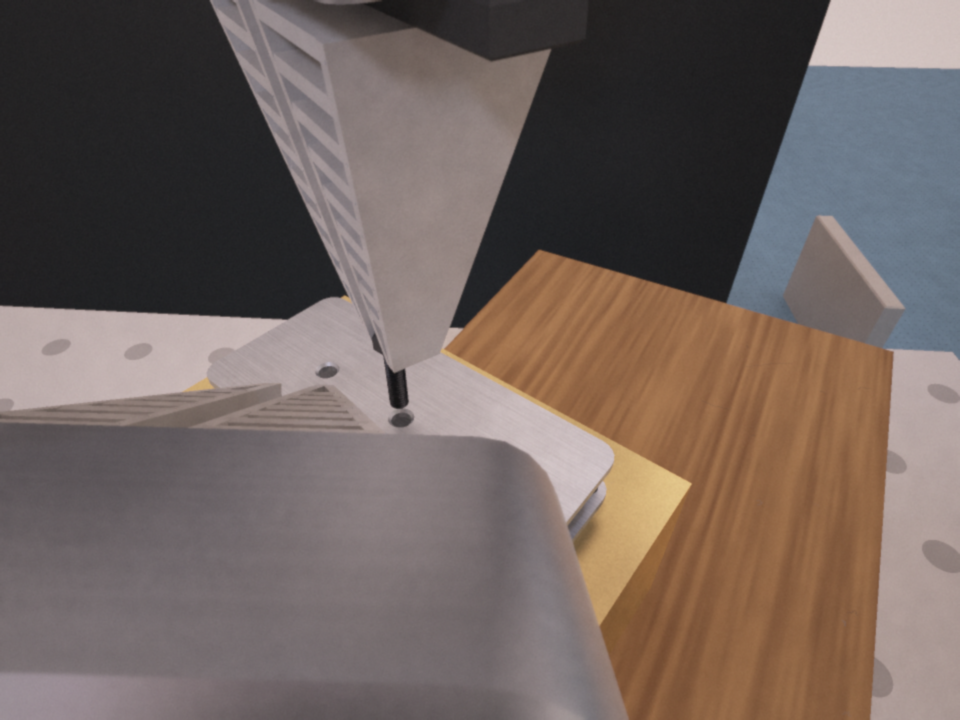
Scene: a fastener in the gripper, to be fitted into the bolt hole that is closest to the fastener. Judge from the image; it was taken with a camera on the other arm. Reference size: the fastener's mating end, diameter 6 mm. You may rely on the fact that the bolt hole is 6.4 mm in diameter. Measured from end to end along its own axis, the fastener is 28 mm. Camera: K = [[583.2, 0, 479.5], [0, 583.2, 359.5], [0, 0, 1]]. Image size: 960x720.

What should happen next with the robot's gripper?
It's lined up and straight, so slide it straight in.
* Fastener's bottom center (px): (399, 402)
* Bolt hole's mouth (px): (401, 417)
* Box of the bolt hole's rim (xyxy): [390, 410, 411, 425]
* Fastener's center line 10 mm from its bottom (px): (396, 379)
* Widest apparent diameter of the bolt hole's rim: 21 px
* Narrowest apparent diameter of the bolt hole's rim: 15 px
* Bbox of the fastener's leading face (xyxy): [389, 395, 408, 409]
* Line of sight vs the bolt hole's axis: 43 deg
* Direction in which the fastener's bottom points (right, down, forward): [-0.01, 0.74, 0.67]
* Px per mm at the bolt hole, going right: 3.2
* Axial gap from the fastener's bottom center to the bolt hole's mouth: 6.8 mm
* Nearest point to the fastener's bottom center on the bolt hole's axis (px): (399, 402)
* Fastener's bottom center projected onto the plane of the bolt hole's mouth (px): (401, 417)
